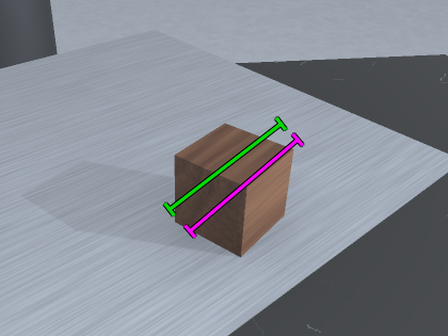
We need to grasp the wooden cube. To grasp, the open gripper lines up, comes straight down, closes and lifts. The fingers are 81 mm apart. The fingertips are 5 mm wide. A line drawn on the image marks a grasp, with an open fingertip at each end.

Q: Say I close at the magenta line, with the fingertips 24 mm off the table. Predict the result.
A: It's held firmly, and lifts cleanly.
